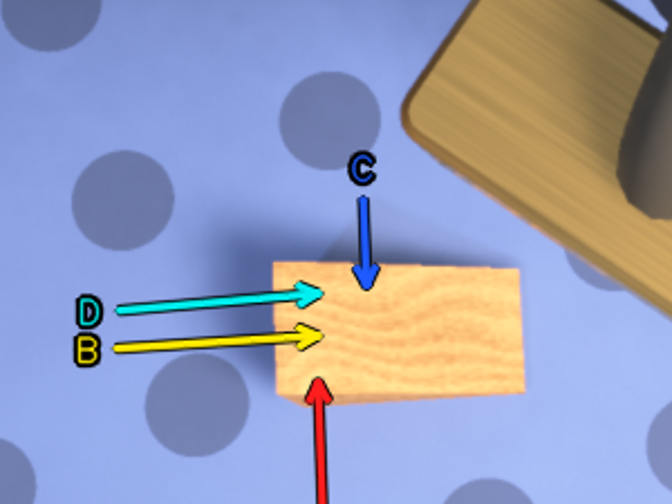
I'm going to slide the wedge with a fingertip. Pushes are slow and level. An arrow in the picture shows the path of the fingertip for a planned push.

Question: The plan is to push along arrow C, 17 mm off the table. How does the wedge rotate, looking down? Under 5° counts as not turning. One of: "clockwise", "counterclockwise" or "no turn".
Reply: no turn
